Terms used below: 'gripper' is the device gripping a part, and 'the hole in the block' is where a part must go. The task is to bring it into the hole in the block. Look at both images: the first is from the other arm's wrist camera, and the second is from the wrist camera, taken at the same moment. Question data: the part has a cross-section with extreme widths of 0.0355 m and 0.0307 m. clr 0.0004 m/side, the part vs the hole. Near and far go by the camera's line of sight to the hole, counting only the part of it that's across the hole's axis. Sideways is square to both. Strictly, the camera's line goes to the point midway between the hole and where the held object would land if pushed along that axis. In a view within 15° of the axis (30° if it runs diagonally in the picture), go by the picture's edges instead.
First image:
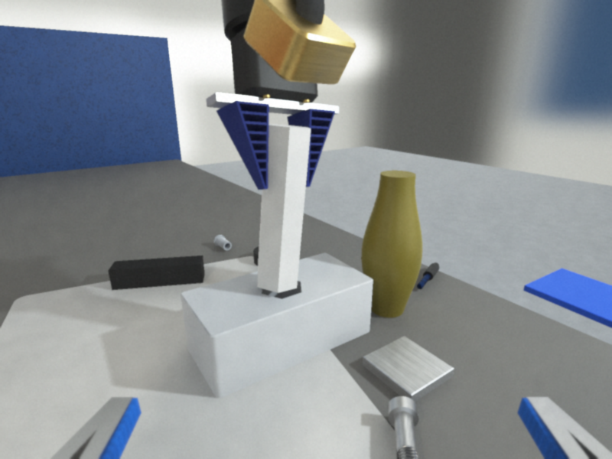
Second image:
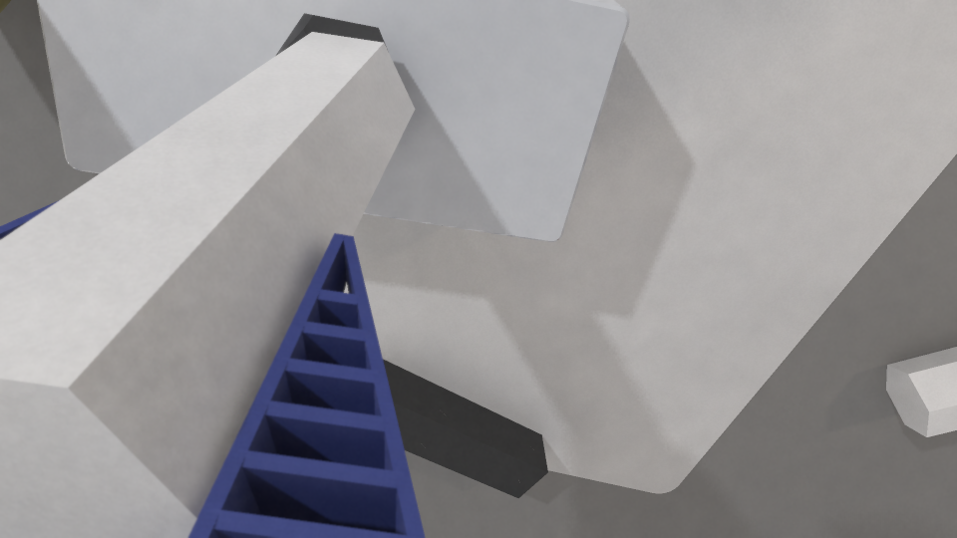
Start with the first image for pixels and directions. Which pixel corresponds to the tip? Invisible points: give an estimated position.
(276, 282)

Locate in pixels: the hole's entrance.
(281, 287)

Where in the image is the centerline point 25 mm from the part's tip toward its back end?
(278, 253)

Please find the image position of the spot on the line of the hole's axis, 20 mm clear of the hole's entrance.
(281, 265)

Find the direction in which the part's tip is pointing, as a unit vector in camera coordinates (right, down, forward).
[-0.09, 0.95, 0.29]

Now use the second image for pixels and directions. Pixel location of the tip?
(347, 98)

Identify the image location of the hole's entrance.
(337, 83)

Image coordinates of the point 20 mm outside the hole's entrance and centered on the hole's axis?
(324, 108)

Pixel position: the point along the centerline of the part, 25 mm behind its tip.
(319, 131)

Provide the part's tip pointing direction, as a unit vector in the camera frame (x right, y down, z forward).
[0.06, -0.53, 0.85]

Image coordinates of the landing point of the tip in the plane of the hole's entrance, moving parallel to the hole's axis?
(349, 93)

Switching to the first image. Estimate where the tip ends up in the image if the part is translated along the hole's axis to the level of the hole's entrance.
(276, 287)

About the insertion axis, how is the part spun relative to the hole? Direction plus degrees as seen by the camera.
CCW 4°

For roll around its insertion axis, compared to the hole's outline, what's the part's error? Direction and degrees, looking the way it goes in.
Counterclockwise 4°

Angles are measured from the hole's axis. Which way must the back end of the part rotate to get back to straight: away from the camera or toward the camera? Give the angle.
Toward the camera, 3°

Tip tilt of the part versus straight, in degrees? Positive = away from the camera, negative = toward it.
-3°

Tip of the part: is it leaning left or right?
Left.
